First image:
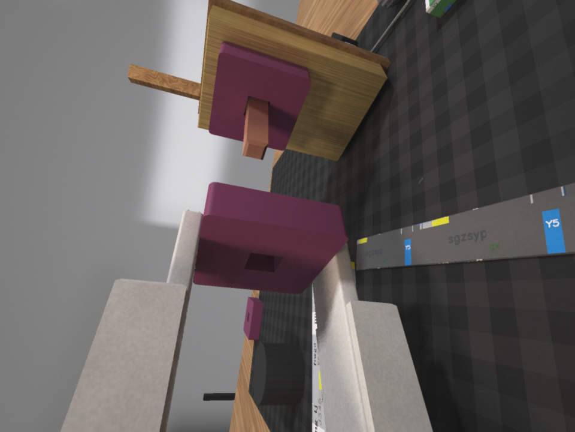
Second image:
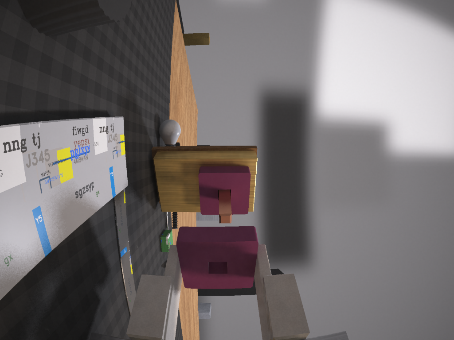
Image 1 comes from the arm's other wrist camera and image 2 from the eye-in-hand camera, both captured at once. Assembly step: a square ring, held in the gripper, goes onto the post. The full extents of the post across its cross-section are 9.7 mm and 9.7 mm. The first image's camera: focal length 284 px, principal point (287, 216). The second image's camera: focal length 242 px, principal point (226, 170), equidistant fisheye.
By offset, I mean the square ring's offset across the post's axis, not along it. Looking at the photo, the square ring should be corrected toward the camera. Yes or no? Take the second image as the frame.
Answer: No

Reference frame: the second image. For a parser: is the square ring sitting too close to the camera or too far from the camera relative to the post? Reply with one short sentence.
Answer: It is too close to the camera.
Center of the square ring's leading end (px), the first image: (263, 232)
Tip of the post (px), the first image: (254, 151)
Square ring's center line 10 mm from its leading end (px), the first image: (263, 256)
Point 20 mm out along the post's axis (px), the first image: (253, 183)
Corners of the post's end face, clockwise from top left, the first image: (248, 143), (264, 147), (260, 159), (245, 155)
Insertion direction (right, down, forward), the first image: [-0.04, -0.78, 0.62]
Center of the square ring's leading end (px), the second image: (217, 252)
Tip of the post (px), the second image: (225, 219)
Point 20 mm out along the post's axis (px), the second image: (226, 237)
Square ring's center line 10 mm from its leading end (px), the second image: (217, 264)
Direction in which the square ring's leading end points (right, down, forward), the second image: [-0.03, -0.46, 0.89]
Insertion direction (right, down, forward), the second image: [-0.03, -0.46, 0.89]
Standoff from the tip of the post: 40 mm
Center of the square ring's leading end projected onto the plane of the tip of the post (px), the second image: (218, 214)
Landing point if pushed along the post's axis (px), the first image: (264, 162)

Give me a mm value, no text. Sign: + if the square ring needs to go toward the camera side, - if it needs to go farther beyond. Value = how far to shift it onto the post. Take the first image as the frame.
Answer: 6

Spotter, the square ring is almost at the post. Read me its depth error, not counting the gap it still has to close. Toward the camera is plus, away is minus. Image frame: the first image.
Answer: -6 mm
